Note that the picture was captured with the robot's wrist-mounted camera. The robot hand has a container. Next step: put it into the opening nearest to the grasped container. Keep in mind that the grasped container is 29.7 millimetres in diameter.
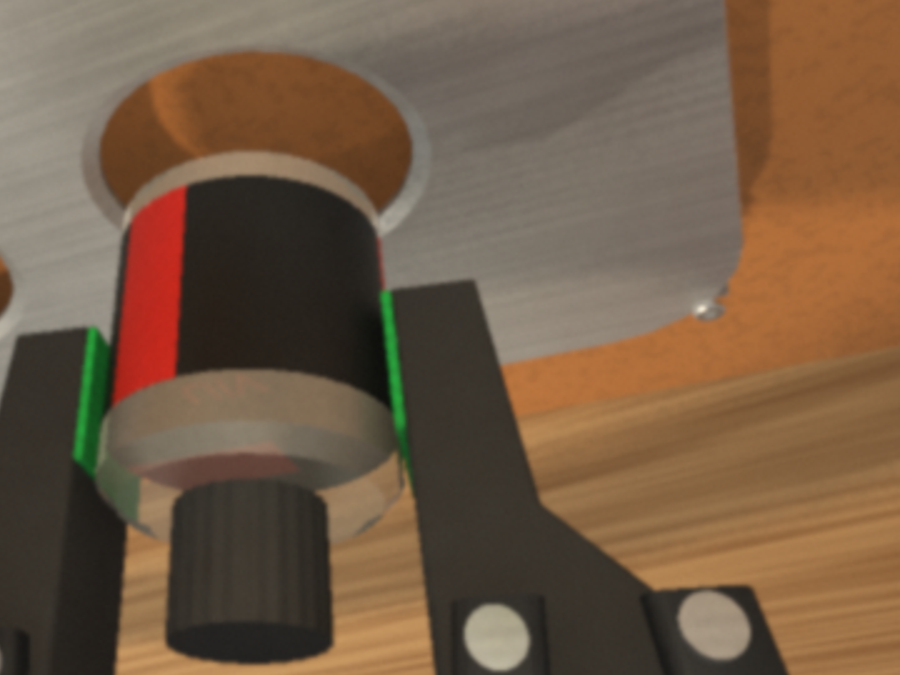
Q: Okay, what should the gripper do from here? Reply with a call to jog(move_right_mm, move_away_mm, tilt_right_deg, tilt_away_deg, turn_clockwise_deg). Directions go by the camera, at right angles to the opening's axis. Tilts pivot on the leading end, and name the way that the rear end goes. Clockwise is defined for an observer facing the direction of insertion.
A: jog(0.6, -1.4, 0, 0, 0)
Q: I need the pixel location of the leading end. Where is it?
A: [250, 222]
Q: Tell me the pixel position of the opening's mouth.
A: [255, 174]
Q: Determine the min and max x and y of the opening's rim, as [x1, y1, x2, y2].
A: [99, 59, 413, 263]
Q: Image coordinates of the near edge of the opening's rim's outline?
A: [255, 59]
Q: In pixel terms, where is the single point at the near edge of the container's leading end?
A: [249, 150]
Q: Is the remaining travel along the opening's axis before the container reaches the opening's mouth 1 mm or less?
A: No
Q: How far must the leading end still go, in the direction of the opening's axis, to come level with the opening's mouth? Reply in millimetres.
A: 6.3 mm
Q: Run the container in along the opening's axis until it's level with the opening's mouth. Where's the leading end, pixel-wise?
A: [250, 181]
